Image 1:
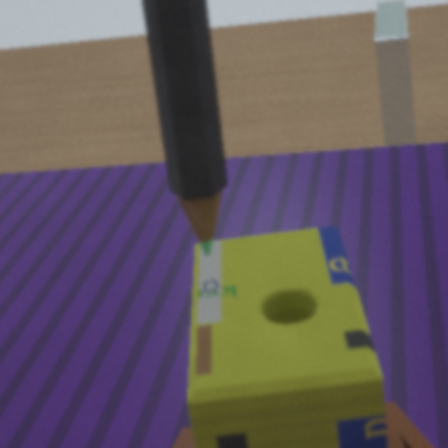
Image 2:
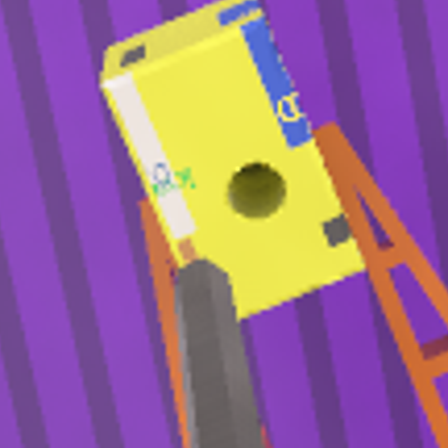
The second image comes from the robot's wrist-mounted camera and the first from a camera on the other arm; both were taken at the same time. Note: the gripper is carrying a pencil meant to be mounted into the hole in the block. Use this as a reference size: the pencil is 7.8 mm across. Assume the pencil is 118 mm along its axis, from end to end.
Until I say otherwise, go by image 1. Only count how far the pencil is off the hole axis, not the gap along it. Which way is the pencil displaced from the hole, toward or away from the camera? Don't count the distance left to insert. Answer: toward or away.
toward
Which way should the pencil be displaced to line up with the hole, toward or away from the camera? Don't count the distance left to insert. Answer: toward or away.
away
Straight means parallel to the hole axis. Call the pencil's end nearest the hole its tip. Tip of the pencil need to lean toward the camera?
Yes
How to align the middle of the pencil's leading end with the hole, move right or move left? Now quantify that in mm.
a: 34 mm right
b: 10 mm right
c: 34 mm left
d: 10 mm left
b
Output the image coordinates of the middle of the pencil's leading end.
[207, 254]
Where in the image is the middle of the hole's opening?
[289, 305]
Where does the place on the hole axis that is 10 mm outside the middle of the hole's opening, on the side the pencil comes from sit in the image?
[282, 245]
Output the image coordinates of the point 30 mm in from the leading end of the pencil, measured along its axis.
[180, 44]
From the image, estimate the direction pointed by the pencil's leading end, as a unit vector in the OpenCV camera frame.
[0.08, 0.92, 0.39]
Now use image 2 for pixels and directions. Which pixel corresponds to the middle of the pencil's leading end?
[197, 259]
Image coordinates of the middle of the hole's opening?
[256, 192]
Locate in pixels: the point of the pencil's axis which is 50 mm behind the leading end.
[221, 415]
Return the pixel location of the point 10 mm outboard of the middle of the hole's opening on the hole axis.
[260, 212]
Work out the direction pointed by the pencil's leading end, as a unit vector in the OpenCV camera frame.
[-0.06, -0.21, 0.98]
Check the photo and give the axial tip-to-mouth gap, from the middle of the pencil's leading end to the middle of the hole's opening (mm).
11 mm
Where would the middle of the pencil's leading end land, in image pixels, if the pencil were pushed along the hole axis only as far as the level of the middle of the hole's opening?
[195, 234]
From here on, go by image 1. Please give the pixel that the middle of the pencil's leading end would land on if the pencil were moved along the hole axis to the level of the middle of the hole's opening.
[218, 323]
